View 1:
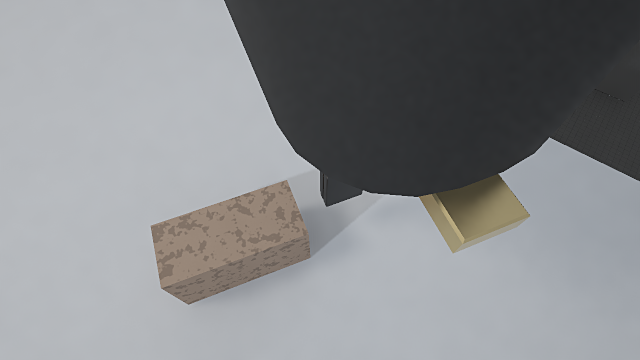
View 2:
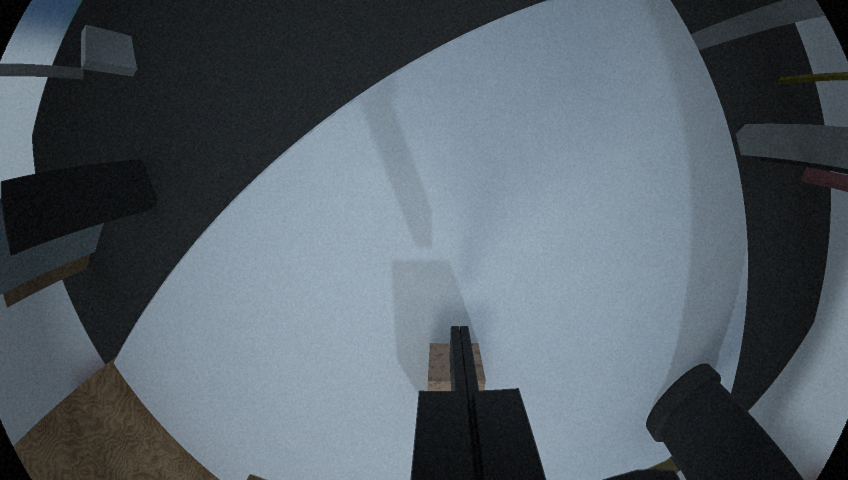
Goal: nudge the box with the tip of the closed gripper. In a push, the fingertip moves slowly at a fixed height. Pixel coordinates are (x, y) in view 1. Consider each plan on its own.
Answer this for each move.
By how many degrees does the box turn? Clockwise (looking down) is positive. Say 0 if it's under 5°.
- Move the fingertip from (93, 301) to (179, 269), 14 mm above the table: 0
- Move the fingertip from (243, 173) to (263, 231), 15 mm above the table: 19
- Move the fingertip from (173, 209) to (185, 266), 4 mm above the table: -20
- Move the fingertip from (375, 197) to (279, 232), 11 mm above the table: 0
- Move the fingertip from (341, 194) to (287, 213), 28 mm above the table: 0
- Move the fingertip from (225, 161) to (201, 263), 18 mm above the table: -31
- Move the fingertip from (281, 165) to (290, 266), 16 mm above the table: 52
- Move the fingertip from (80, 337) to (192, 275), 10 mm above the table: 0
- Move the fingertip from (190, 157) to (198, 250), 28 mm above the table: -28
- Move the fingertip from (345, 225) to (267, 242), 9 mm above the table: 0
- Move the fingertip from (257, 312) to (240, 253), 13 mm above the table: 0
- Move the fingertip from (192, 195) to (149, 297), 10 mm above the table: -30
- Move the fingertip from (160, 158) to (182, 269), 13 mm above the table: -27
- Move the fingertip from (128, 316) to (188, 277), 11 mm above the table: 0
